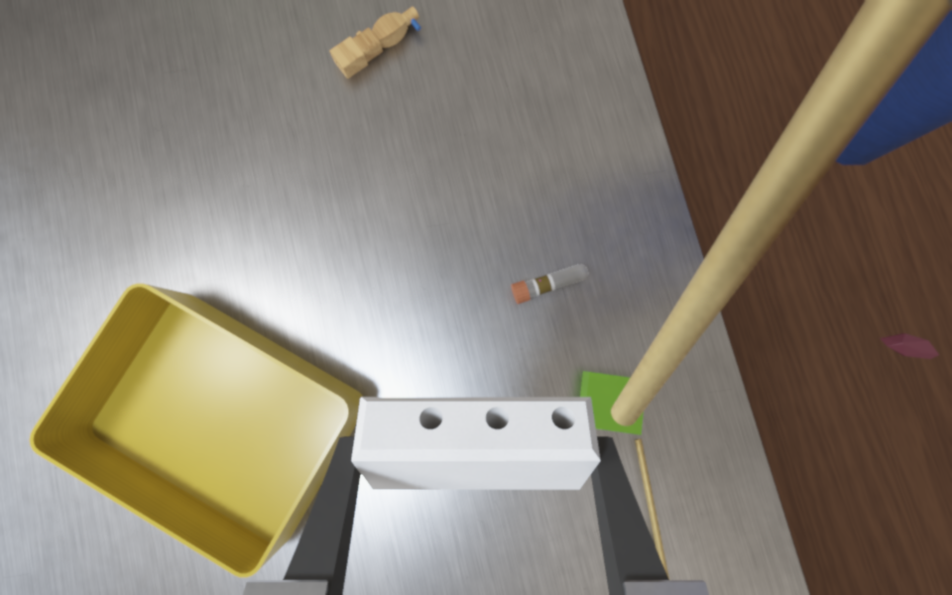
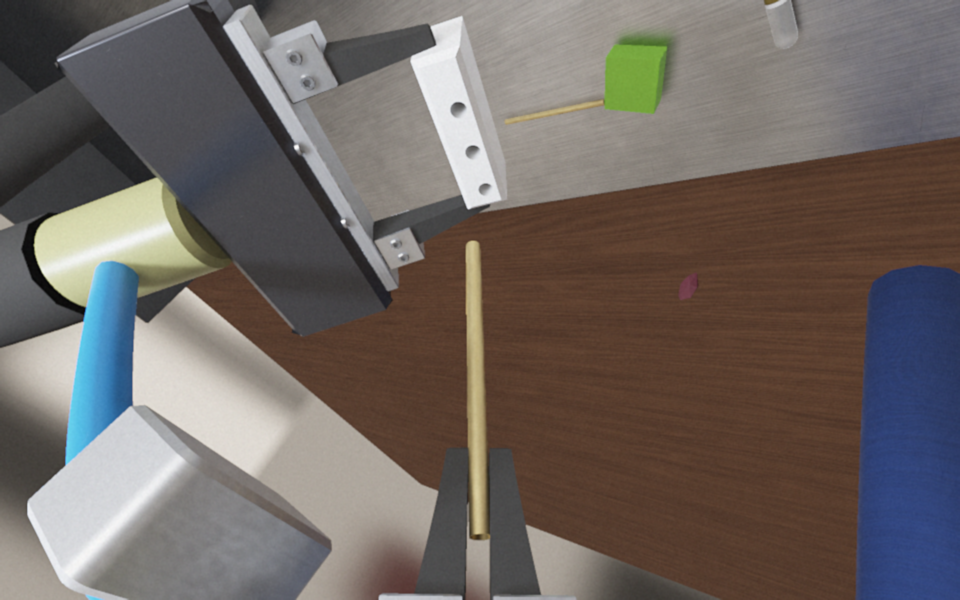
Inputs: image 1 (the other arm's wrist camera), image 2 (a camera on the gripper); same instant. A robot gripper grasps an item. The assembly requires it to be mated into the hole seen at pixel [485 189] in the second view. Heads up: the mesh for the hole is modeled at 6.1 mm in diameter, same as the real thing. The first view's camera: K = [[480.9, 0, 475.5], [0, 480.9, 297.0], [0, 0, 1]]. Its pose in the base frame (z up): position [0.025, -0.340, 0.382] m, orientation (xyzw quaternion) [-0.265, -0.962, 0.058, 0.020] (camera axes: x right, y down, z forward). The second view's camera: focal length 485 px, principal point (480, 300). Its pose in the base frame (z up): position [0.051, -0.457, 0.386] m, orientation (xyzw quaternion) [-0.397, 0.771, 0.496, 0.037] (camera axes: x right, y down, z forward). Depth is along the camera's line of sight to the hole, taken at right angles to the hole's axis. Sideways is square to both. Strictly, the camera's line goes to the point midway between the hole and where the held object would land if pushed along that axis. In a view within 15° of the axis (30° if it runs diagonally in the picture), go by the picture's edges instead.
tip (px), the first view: (624, 413)
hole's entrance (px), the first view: (563, 418)
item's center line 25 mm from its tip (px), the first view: (665, 353)
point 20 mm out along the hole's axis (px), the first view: (576, 384)
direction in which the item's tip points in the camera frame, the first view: [-0.03, 0.59, 0.81]
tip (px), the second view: (473, 246)
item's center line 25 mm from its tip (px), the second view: (474, 294)
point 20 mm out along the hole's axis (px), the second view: (485, 220)
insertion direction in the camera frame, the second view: [0.01, -0.72, 0.69]
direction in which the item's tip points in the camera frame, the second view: [-0.03, -0.74, 0.68]
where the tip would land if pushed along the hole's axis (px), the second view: (474, 211)
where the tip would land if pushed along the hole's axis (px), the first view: (601, 447)
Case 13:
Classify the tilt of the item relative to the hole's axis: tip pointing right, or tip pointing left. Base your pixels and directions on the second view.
left
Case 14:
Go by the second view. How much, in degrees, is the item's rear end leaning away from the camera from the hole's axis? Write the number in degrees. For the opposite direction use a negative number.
1
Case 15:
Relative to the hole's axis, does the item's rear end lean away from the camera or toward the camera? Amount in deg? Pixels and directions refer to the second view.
1 deg away
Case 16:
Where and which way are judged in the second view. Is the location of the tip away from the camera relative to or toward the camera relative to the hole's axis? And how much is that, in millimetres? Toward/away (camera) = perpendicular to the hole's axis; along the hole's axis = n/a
10.4 mm away
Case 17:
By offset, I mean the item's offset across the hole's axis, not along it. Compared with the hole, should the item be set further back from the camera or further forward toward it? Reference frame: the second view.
Further forward
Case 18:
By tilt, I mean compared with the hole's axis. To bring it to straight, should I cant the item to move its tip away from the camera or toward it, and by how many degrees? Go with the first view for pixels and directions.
Tip away from the camera, 2°
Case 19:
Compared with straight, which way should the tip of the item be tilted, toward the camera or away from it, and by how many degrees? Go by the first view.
Away from the camera, 2°
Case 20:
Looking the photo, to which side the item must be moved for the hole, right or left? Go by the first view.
Left
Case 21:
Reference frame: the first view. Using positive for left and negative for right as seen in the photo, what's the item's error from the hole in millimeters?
-11.2 mm
